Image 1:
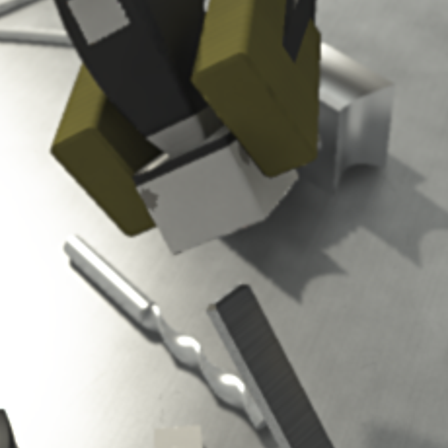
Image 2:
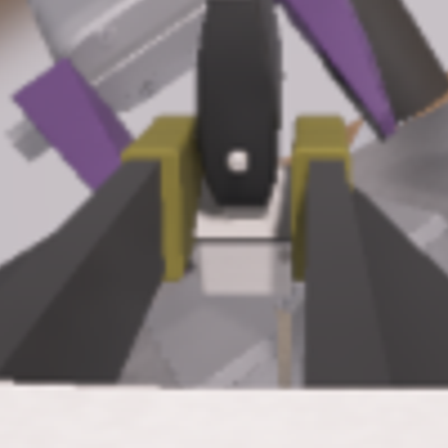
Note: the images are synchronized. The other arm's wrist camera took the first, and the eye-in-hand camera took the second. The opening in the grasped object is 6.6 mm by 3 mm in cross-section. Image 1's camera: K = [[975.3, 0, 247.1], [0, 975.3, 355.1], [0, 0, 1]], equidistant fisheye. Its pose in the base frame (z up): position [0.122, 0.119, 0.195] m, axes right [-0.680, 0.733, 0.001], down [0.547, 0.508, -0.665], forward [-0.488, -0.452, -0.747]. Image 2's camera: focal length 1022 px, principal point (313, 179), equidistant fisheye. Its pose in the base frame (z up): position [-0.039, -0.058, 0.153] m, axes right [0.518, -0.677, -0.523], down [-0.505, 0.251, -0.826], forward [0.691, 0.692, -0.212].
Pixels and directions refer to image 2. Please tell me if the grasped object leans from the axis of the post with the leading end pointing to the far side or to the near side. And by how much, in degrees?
far side, 1°
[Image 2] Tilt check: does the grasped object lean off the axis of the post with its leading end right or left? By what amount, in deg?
right, 1°
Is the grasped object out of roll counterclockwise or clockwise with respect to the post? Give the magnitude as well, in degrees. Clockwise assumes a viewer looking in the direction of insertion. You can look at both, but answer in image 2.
counterclockwise, 31°
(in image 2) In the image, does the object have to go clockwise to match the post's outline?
Yes.
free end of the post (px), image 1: (225, 293)
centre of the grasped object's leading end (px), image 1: (238, 215)
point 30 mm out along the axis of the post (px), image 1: (114, 85)
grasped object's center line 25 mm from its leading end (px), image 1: (146, 34)
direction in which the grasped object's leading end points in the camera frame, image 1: [0.44, 0.85, 0.30]
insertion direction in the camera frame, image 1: [0.45, 0.84, 0.31]
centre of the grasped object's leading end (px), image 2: (250, 255)
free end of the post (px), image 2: (294, 296)
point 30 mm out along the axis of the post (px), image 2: (291, 133)
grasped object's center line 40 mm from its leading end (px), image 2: (236, 14)
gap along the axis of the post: 9 mm
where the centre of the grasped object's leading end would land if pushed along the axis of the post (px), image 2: (252, 298)
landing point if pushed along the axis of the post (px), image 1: (269, 275)
